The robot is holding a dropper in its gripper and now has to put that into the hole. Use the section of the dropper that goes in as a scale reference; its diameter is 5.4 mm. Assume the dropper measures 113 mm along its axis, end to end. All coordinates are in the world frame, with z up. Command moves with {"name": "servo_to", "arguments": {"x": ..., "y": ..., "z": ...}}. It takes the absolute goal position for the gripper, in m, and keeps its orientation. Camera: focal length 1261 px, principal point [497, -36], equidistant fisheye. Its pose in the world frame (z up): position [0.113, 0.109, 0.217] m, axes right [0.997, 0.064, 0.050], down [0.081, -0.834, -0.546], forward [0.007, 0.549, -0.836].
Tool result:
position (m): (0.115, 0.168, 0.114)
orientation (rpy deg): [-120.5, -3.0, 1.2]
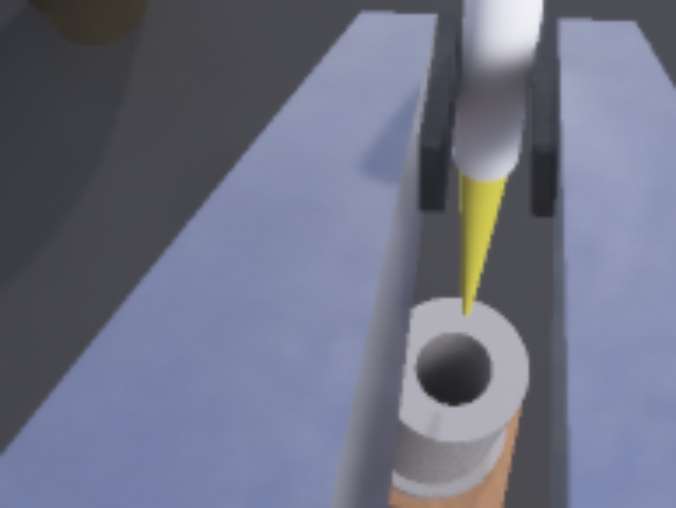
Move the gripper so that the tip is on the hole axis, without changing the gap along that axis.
{"name": "servo_to", "arguments": {"x": 0.115, "y": 0.164, "z": 0.114}}

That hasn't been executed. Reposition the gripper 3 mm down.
{"name": "servo_to", "arguments": {"x": 0.115, "y": 0.168, "z": 0.111}}
